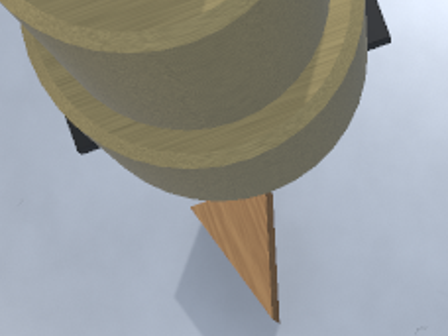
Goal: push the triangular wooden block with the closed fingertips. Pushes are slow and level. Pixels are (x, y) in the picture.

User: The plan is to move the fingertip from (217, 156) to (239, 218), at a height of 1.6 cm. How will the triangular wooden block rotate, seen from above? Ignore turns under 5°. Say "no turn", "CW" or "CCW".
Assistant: no turn
